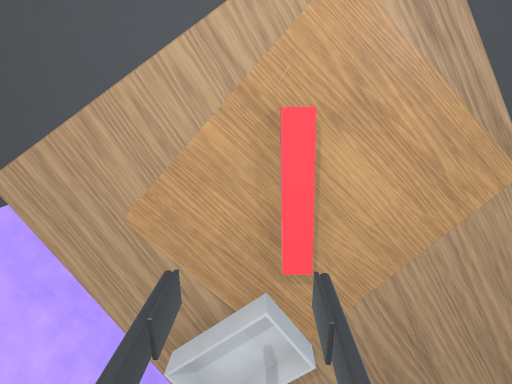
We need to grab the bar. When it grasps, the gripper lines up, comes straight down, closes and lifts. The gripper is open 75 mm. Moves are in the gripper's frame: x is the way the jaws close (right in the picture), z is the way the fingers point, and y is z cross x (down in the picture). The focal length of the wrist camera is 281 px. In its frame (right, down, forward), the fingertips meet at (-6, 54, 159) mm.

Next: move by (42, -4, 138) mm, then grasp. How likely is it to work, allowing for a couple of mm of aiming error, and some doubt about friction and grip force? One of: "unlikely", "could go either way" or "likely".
unlikely
